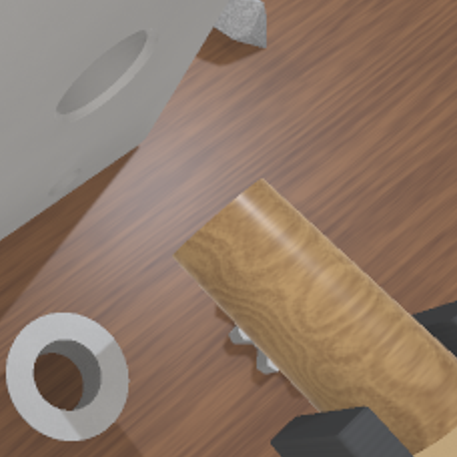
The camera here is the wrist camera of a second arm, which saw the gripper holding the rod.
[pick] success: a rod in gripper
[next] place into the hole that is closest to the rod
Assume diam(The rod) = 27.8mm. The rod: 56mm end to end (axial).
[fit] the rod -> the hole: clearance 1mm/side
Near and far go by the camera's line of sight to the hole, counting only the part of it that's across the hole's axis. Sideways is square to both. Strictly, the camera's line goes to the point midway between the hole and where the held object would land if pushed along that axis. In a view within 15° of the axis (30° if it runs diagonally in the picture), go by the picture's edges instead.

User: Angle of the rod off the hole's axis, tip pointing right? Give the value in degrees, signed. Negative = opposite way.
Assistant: -3
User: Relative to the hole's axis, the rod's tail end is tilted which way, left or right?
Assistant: right
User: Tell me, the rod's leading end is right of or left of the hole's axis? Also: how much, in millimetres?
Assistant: left, 3.4 mm
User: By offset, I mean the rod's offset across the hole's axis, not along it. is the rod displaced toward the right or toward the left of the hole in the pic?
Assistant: toward the left
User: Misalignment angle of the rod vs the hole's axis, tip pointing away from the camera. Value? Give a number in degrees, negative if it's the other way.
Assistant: 0
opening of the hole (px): (106, 79)
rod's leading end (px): (216, 218)
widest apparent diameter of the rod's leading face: 120 px
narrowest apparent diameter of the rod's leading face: 5 px
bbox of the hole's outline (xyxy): [60, 34, 152, 119]
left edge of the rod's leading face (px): (172, 256)
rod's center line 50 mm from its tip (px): (395, 395)
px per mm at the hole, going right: 4.0
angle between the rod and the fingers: 3°
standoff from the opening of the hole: 42.9 mm
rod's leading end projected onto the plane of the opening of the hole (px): (98, 90)
